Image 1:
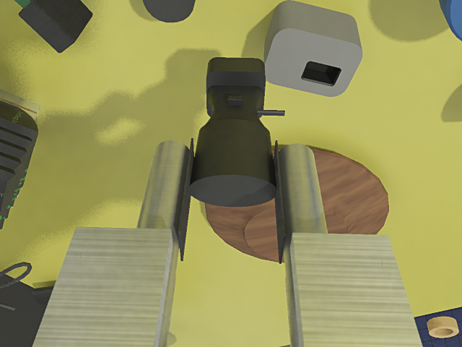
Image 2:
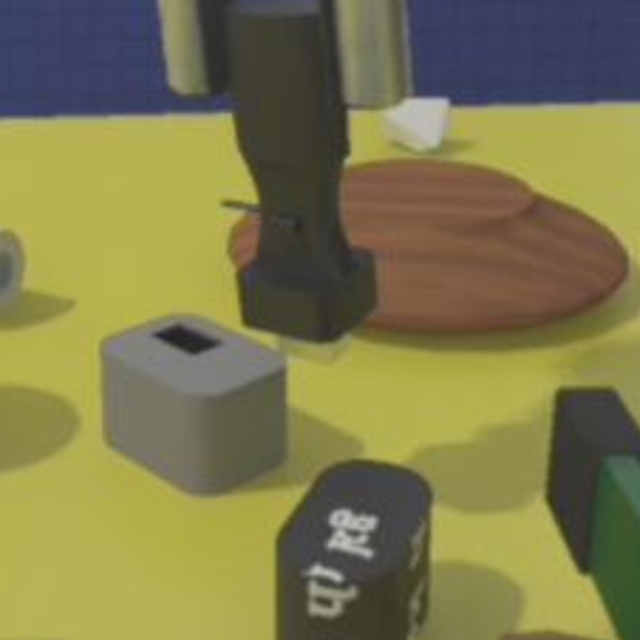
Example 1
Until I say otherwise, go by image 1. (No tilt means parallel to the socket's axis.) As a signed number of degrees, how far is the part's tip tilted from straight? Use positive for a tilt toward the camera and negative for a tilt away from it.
-6°
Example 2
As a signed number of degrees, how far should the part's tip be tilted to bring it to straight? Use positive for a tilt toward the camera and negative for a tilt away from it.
+6°
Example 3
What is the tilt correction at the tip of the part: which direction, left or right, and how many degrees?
Right, 4°
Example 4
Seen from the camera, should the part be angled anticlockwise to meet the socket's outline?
No
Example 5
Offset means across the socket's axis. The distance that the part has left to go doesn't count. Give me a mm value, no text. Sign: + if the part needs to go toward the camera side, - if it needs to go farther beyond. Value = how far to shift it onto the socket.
-7.5
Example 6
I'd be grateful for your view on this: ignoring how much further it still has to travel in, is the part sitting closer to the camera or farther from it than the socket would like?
closer
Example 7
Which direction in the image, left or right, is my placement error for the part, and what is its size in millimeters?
Left, 32.0 mm
